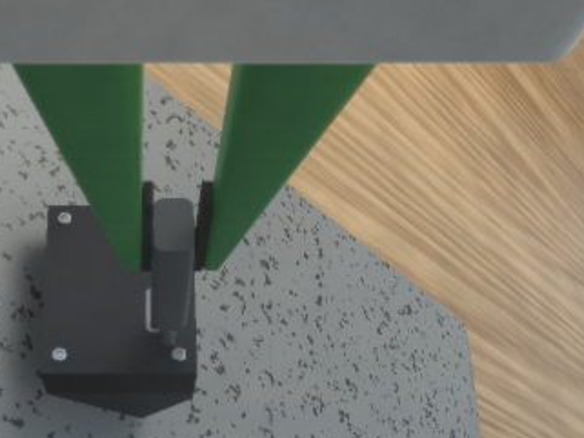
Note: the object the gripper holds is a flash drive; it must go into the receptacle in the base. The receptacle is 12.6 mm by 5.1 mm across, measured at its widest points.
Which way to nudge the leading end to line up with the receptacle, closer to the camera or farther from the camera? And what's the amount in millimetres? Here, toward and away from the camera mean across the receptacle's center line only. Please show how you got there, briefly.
Leading end at x=166, y=326, receptacle at x=158, y=309
Gap along the axis ≈ 1.4 mm
Pushed straight in, it lands at x=166, y=328
Its miss has a component of 18.7 px closer to the camera
Scale that way ≈ 3.02 px/mm
Offset = 18.7 / 3.02 = 6.2 mm
=> Farther, 6.2 mm
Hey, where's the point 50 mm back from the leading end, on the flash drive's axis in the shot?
x=173, y=225
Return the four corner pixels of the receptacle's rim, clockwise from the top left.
x=150, y=291, x=166, y=291, x=167, y=328, x=150, y=328
